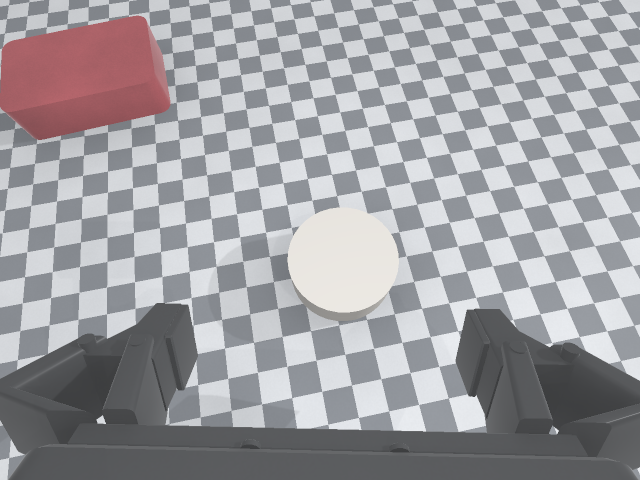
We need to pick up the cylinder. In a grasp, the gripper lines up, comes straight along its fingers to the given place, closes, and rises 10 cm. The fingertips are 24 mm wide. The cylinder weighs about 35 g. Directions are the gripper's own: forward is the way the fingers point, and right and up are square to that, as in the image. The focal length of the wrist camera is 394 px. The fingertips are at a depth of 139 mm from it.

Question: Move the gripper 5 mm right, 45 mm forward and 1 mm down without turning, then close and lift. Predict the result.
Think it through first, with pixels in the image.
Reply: Open fingertips: [235, 265] and [442, 268]
Their height above the table: 15 mm
Way in: clear.
The fingers overlap it by 20 mm from their tips.
Width at the pads: 48 mm
Once gripped, the pads press on it head-on.
Weight: about 35 g
Center of mass: [342, 264]
The pads can hold that.
Answer: It's held firmly, and lifts cleanly.
